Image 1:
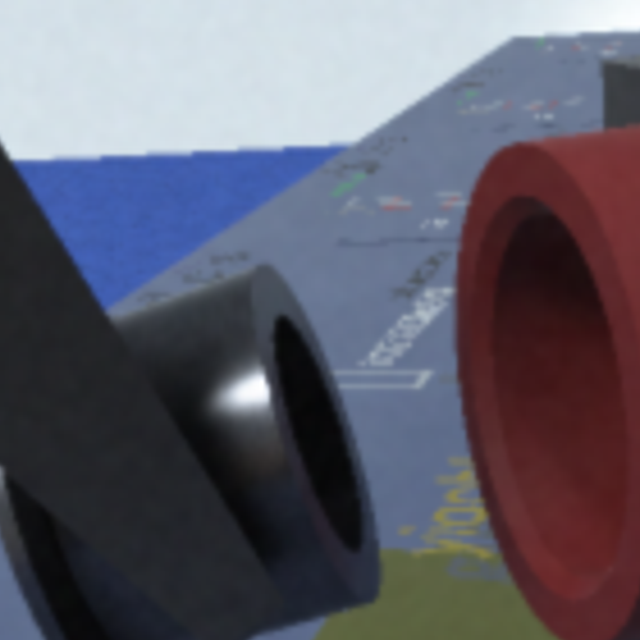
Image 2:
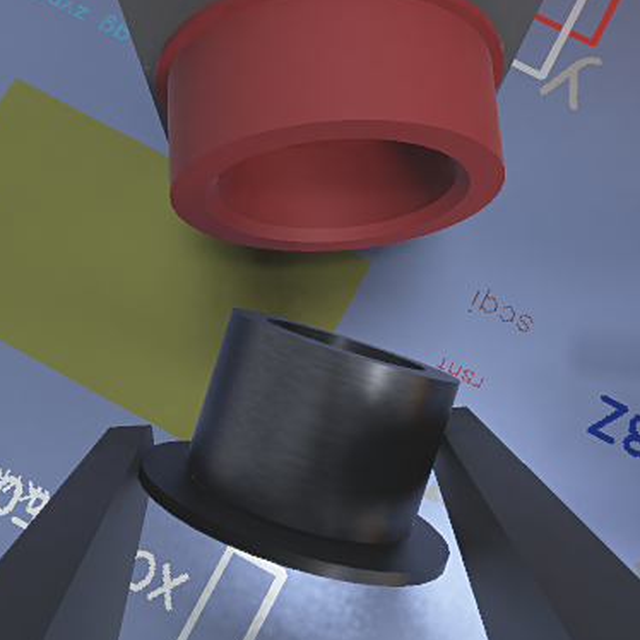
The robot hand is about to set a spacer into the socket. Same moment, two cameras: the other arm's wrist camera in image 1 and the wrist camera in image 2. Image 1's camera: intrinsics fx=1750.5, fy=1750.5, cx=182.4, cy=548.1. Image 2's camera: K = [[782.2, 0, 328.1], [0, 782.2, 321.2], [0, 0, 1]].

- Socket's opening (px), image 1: (541, 400)
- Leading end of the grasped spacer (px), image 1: (319, 433)
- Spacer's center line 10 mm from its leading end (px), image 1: (233, 461)
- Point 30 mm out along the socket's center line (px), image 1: (273, 443)
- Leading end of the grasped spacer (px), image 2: (346, 344)
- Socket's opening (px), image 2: (337, 198)
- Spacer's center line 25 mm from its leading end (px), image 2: (299, 491)
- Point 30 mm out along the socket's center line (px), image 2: (349, 376)
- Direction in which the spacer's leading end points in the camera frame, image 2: [0.30, -0.95, -0.05]
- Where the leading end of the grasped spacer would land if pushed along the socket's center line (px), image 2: (336, 198)
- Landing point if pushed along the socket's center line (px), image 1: (540, 397)

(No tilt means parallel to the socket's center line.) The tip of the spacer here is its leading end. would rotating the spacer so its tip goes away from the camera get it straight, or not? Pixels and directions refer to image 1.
yes

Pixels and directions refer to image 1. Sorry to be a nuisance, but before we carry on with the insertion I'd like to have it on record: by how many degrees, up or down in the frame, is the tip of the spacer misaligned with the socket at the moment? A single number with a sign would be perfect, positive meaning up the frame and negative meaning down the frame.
+9°

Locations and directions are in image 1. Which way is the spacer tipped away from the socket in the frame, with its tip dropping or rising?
rising
